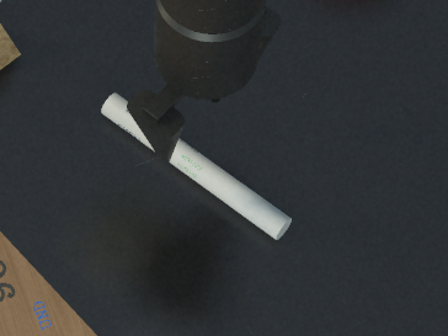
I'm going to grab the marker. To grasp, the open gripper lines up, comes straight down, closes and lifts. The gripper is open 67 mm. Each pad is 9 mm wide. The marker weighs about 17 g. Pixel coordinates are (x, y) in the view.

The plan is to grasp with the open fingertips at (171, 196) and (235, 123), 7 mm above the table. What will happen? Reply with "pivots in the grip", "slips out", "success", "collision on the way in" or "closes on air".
success
